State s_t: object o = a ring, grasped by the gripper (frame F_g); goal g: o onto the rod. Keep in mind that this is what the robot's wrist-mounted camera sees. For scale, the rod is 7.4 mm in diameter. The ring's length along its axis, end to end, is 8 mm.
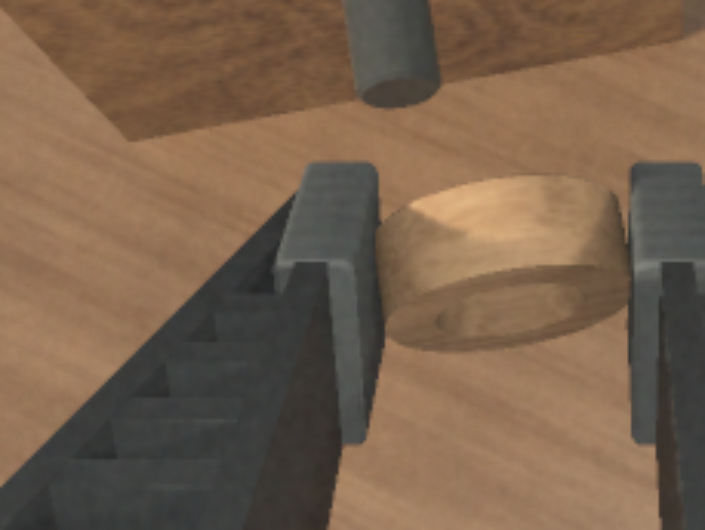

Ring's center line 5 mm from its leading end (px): x=505, y=277

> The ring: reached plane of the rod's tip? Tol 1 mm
No
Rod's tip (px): x=399, y=93
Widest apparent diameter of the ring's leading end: 249 px
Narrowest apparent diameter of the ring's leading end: 89 px

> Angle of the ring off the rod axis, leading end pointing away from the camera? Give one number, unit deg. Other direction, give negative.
3.0

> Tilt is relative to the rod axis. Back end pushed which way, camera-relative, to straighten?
Away from the camera.

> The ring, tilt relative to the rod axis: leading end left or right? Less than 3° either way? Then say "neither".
neither
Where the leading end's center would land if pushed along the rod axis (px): x=478, y=110

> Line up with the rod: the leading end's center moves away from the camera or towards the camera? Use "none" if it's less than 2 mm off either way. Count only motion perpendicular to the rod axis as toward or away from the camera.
Towards

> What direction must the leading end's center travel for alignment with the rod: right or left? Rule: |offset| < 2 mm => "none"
Left

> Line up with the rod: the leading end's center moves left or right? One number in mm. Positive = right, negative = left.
-6
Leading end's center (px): x=496, y=223
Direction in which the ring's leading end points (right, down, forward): [-0.18, -0.93, 0.33]
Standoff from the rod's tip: 11 mm
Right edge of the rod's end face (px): x=437, y=88
